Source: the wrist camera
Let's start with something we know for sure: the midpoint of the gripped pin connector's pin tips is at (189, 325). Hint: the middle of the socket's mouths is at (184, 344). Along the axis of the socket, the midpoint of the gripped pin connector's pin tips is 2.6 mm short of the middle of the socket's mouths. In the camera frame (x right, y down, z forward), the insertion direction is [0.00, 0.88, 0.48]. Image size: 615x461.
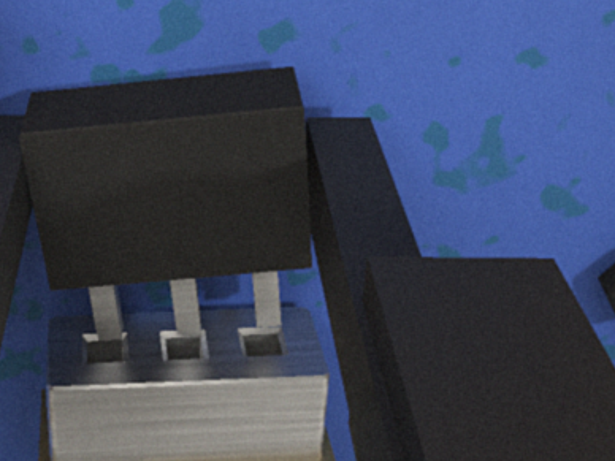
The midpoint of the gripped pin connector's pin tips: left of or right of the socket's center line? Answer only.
right
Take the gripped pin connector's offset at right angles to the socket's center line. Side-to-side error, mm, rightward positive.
0.7 mm
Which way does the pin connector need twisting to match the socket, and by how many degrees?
Counterclockwise, 4°
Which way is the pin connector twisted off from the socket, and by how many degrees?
Clockwise, 4°
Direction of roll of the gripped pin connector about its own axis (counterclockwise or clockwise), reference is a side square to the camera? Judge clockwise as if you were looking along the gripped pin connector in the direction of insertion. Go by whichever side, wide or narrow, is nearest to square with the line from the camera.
clockwise
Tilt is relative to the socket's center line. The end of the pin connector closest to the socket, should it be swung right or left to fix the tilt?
It should be swung left.
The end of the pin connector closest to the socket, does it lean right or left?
It leans right.
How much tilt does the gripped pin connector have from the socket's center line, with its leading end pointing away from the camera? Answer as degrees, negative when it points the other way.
+1
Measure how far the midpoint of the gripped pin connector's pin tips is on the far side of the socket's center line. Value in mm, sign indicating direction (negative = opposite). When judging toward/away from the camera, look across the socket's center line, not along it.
+1.3
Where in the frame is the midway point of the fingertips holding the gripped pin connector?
(169, 147)
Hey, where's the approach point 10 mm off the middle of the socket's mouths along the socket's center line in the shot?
(185, 290)
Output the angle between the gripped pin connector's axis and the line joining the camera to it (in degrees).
52°
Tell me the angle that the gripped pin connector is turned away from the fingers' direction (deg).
89°
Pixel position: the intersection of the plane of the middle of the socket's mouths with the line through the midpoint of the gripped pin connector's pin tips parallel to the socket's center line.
(188, 339)
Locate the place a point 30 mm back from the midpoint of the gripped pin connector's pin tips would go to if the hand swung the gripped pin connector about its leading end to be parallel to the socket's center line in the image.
(192, 151)
